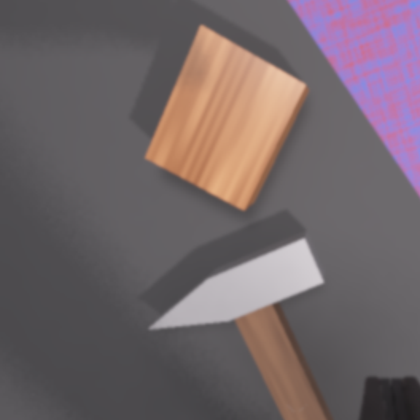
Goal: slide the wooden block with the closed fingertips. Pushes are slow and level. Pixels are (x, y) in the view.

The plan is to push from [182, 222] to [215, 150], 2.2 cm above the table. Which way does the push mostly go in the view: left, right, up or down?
up

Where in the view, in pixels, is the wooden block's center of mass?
[230, 122]

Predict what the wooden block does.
It slides along with almost no turn.
